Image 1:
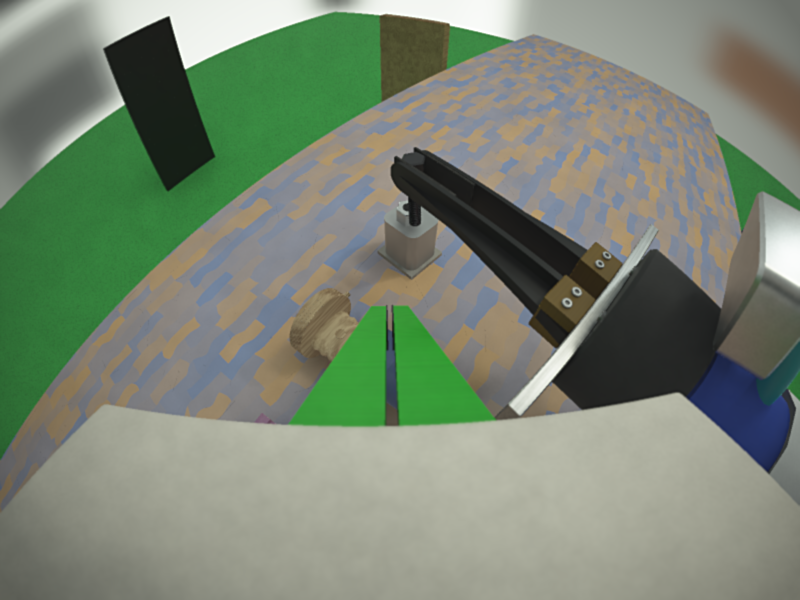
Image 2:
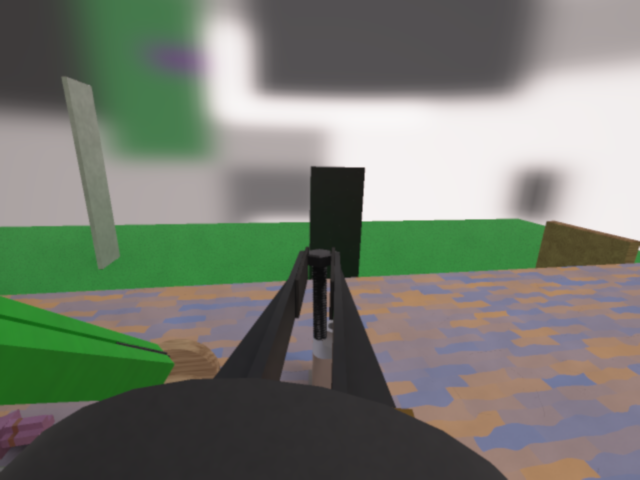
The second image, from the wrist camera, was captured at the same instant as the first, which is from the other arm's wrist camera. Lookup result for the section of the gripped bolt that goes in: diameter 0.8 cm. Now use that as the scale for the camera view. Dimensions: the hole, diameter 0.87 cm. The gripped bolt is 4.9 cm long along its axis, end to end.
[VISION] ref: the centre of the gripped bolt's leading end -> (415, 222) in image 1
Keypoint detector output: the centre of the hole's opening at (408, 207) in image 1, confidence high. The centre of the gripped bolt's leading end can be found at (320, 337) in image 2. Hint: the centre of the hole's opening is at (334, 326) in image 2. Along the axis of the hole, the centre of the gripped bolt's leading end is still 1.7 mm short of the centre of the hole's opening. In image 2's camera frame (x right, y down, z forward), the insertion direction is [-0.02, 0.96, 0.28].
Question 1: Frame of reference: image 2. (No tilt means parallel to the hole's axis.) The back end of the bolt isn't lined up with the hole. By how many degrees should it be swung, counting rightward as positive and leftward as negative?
+2°
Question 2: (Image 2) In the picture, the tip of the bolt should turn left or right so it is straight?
left
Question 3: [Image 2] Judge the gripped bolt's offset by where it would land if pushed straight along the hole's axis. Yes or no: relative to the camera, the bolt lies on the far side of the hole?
No
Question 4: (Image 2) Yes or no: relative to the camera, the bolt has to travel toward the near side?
No
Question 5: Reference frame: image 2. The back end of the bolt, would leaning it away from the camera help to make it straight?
No
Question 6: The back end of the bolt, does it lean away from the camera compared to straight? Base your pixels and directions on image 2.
Yes
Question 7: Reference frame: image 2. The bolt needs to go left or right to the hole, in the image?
Right
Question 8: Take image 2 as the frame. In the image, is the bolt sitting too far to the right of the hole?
No
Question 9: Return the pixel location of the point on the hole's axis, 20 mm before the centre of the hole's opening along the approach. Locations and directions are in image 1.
(409, 184)
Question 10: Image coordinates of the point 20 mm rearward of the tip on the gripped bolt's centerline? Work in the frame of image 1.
(414, 198)
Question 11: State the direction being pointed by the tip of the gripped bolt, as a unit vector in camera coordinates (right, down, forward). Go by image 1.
[0.05, 0.55, 0.83]
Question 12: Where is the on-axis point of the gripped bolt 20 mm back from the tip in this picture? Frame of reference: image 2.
(319, 304)
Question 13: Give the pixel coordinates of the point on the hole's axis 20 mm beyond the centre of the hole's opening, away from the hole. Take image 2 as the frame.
(336, 296)
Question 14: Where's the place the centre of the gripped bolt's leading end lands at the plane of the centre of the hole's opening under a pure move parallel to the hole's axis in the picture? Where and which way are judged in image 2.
(320, 339)
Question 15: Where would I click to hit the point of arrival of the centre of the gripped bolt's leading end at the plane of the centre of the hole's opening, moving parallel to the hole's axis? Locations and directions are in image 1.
(414, 224)
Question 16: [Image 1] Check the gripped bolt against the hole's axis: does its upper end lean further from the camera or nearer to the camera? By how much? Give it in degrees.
0°
